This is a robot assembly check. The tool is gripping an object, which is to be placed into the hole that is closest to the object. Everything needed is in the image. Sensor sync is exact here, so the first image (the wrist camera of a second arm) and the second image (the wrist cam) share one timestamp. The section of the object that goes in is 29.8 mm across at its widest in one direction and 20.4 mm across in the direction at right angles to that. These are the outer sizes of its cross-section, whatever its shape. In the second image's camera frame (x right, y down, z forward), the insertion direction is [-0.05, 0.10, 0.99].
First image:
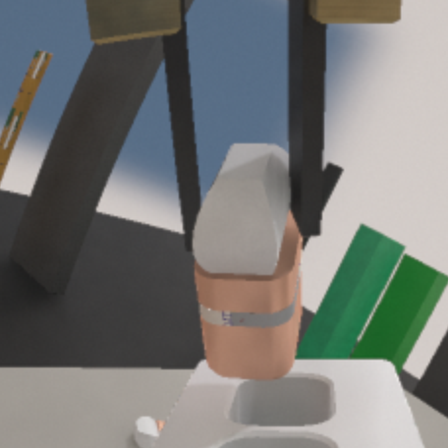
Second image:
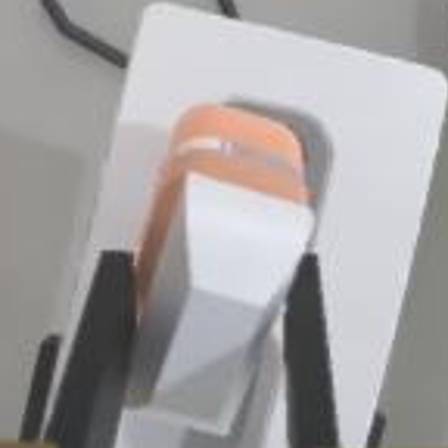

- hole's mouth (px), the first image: (281, 396)
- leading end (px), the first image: (256, 338)
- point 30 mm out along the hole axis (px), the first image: (280, 277)
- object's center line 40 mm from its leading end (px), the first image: (248, 189)
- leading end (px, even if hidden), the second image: (219, 192)
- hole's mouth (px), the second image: (248, 200)
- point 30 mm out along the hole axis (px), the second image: (265, 203)
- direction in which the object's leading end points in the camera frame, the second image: [0.04, -0.32, 0.95]
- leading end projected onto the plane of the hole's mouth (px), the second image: (215, 191)
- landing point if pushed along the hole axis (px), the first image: (257, 396)
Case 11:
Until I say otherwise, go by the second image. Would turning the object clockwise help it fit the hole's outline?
No.
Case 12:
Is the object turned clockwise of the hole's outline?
Yes.
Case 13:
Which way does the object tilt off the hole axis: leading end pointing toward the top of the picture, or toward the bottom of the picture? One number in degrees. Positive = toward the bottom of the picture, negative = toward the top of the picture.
-24
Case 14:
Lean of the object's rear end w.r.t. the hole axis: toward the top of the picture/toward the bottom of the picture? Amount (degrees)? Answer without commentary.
down, 24°
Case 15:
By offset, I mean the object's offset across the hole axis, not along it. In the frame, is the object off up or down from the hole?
up
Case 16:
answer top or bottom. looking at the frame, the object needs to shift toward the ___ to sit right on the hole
bottom
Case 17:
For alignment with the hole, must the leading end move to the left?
no
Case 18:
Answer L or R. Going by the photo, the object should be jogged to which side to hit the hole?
R
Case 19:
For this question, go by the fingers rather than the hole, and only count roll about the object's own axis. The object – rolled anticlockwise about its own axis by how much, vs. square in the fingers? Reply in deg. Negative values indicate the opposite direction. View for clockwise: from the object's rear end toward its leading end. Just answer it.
-18
